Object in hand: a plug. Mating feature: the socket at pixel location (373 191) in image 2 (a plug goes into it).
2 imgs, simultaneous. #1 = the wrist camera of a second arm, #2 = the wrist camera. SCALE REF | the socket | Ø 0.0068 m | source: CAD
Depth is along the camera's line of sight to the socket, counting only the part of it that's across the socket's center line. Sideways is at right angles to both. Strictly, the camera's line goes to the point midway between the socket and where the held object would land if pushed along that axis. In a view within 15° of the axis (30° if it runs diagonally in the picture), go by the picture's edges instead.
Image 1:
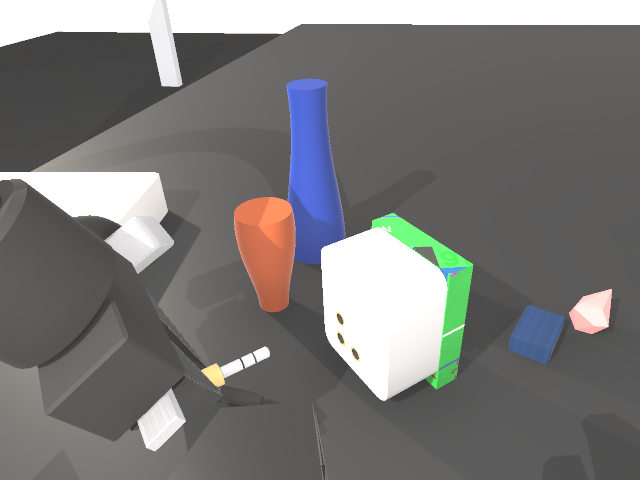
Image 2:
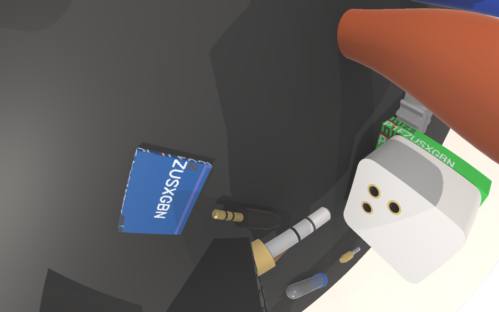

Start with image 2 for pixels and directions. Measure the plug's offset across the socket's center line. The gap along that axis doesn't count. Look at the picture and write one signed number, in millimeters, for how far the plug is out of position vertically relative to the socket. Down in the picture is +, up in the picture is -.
-6 mm
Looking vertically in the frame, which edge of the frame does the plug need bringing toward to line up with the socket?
The bottom edge
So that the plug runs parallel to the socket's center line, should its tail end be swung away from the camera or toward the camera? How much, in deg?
Toward, 1 degree
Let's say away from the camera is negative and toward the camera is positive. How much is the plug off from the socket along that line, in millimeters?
+14 mm
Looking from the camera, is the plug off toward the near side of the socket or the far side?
Near side
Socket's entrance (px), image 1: (340, 338)
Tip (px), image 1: (268, 351)
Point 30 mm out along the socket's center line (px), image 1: (296, 359)
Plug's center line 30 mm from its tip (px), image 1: (220, 373)
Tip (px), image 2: (326, 212)
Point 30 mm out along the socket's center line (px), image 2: (338, 221)
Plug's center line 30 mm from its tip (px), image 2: (266, 252)
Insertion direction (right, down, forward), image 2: [0.86, -0.40, 0.31]
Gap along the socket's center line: 40 mm
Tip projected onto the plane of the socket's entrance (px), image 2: (380, 170)
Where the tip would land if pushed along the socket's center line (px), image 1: (326, 324)
